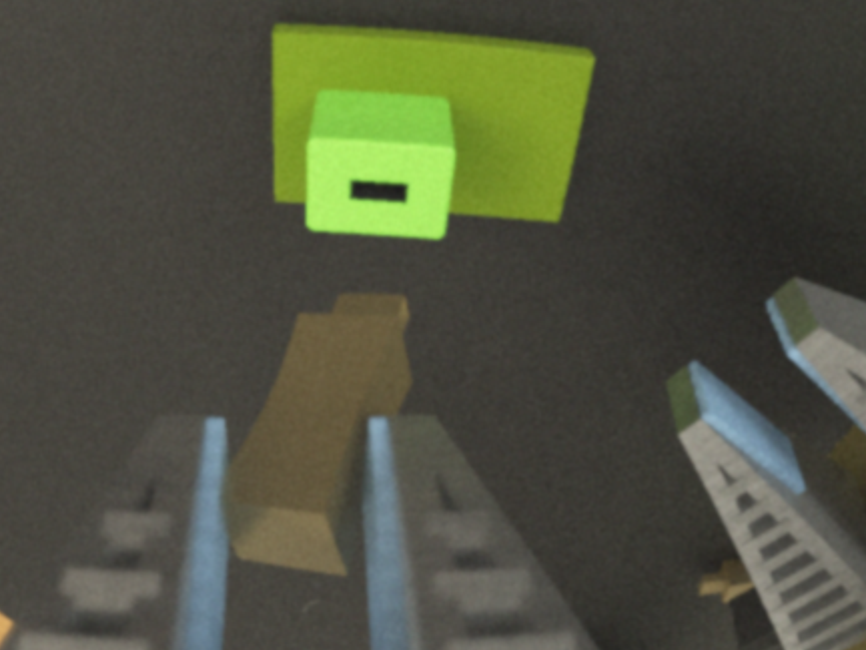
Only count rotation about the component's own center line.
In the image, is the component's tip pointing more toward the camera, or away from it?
Away

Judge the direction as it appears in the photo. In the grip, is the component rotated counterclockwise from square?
Yes

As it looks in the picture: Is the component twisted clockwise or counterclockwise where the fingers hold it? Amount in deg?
15 degrees counterclockwise
